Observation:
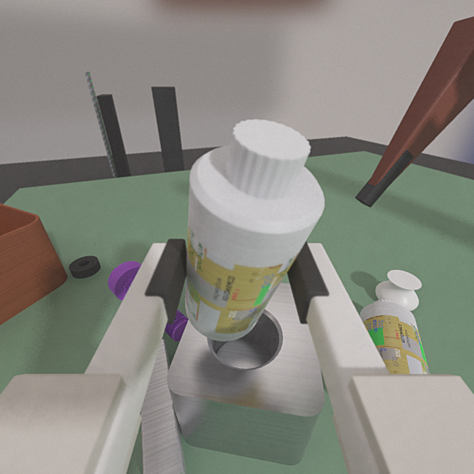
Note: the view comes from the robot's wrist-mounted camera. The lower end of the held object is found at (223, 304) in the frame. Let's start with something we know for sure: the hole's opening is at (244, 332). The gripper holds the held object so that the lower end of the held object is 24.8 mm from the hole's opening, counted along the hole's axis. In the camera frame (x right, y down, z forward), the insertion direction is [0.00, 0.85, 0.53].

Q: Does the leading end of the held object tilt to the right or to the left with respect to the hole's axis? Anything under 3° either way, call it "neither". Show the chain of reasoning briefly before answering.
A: Leading end at (223, 304)
50 mm back along its center line: (239, 247)
If it were straight, that would be at (219, 223)
The difference has a component of 20.5 px to the right
At about 2.41 px/mm, that's 20.5 / 2.41 = 8.5 mm
Its top leans asin(8.5 / 50) = 10° that way, so its leading end points to the left
Final answer: left

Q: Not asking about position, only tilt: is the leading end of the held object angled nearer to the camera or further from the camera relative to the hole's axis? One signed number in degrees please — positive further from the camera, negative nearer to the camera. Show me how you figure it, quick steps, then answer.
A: If it were straight, the held object would be seen about 43° from end-on
It's seen about 27° from end-on
Its top leans 43 - 27 = 16° nearer to the camera, so its leading end points further from the camera
Final answer: 16
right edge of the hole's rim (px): (279, 332)
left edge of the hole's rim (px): (210, 333)
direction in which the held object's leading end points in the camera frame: [-0.17, 0.65, 0.74]
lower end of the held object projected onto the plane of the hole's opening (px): (224, 333)
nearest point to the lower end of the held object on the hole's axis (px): (245, 303)
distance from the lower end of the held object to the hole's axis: 12.4 mm
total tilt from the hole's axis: 20°
